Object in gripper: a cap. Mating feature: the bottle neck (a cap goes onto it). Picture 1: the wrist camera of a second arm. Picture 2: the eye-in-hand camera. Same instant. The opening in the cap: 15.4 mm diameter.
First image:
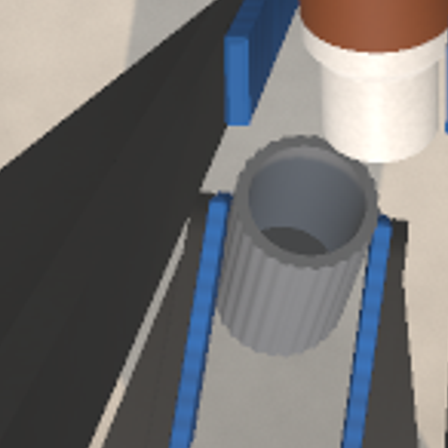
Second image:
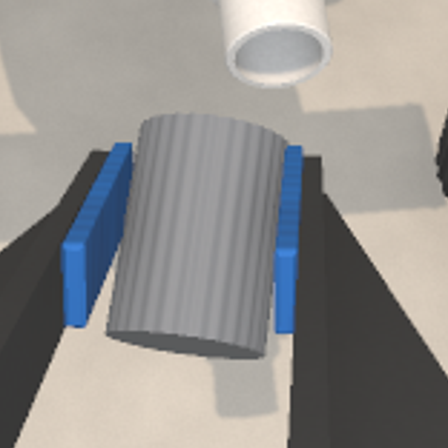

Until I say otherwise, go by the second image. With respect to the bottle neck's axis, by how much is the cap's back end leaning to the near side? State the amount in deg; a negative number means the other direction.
-17
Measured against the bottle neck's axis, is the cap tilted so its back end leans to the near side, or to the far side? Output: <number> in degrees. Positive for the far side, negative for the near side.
17
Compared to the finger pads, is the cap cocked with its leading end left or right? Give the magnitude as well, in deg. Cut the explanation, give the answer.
5° right
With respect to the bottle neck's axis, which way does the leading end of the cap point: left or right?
right
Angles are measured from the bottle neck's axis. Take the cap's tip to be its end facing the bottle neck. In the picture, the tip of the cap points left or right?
right
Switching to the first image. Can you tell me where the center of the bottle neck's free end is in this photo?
(380, 124)
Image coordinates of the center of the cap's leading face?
(307, 199)
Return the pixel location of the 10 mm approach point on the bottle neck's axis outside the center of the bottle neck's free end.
(381, 186)
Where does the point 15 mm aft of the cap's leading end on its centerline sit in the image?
(291, 254)
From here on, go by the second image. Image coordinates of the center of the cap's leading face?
(214, 137)
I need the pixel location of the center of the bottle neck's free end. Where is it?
(279, 57)
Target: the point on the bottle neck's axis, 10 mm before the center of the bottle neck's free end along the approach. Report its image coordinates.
(287, 118)
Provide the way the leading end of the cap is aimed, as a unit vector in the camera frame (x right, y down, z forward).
[0.13, -0.91, 0.40]
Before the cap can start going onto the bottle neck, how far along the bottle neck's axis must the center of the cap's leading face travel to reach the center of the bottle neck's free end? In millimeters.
12.1 mm
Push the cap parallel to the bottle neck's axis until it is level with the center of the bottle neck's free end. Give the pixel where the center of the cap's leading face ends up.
(207, 62)
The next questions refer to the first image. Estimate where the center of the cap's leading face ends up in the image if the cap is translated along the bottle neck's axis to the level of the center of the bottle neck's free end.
(304, 124)
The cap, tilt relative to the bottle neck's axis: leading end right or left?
right
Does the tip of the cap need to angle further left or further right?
Further left
